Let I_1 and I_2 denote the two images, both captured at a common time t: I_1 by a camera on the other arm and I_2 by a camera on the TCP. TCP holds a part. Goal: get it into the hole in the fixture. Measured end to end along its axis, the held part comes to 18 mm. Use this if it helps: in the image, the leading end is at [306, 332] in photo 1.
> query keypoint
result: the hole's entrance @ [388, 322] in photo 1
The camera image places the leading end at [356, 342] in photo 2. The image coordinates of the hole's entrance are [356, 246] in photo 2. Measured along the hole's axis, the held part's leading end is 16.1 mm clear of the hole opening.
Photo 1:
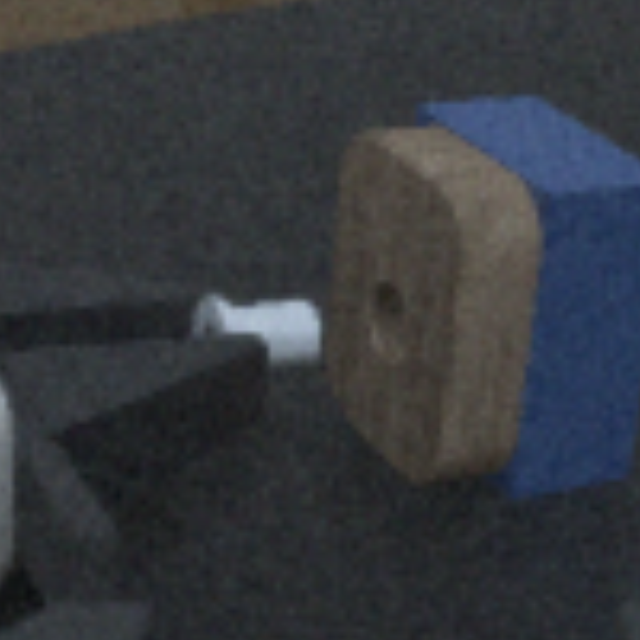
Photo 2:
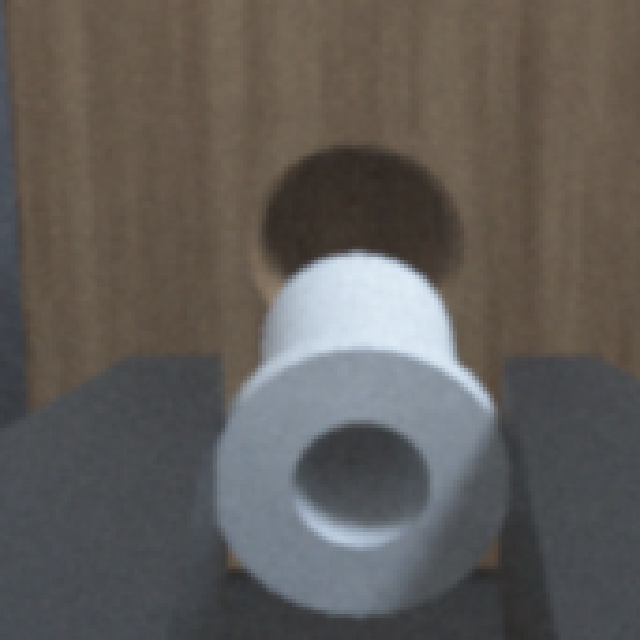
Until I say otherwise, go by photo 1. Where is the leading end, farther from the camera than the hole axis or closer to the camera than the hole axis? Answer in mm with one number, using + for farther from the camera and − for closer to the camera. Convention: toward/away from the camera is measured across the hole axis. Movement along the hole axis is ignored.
-0.2
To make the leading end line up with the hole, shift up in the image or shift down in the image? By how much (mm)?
Down, 0.3 mm
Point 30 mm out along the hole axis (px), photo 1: [232, 344]
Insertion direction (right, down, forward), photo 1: [0.88, -0.14, 0.45]
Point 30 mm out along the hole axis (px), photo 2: [354, 459]
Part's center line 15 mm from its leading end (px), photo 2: [360, 457]
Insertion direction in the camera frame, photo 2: [0.00, -0.33, 0.95]
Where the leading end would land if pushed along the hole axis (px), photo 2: [357, 241]
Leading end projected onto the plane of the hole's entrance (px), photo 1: [388, 321]
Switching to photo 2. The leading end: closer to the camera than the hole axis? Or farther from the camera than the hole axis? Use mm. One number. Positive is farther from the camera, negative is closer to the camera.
-0.3
